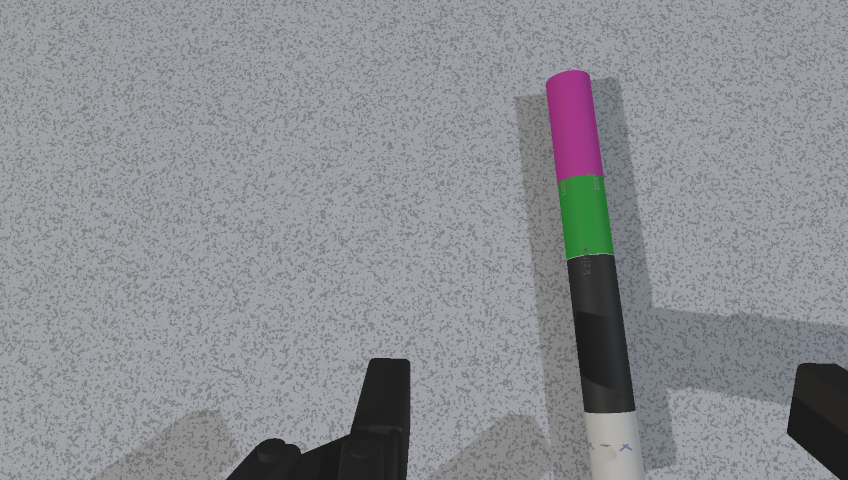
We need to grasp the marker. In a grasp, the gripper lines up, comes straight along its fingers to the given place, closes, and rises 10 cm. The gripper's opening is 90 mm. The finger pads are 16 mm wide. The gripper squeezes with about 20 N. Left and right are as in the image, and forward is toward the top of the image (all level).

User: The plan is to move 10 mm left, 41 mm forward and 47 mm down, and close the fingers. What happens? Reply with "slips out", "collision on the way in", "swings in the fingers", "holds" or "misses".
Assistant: holds
